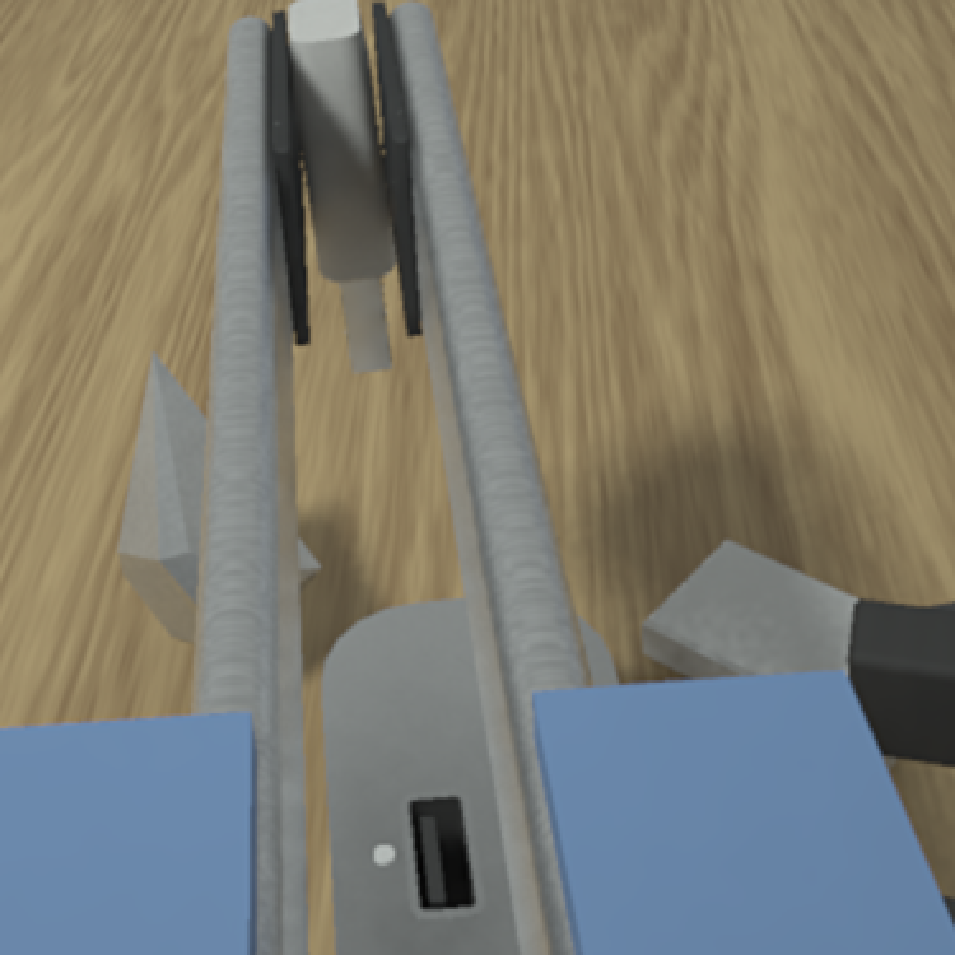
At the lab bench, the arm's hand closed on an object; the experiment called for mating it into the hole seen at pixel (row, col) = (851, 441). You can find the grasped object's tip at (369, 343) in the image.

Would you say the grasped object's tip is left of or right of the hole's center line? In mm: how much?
left, 2 mm

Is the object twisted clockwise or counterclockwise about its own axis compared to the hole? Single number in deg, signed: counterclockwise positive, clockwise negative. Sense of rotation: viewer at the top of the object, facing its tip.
-1

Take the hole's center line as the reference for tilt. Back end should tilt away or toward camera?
toward

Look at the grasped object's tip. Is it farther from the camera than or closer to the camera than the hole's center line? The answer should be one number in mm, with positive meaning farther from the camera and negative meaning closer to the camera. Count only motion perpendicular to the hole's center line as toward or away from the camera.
41

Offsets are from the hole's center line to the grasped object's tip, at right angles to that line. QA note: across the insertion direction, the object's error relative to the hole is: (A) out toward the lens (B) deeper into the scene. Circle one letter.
B

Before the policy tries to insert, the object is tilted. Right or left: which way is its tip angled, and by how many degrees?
Right, 2 degrees
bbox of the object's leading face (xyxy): [347, 313, 393, 375]
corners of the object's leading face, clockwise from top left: (347, 318), (386, 313), (393, 370), (351, 375)
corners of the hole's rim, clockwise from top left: (407, 800), (460, 795), (477, 907), (419, 912)
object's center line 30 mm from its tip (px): (334, 95)
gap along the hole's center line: 31 mm
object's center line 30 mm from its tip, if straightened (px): (343, 97)
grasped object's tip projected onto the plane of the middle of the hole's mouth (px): (392, 561)
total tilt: 3 degrees
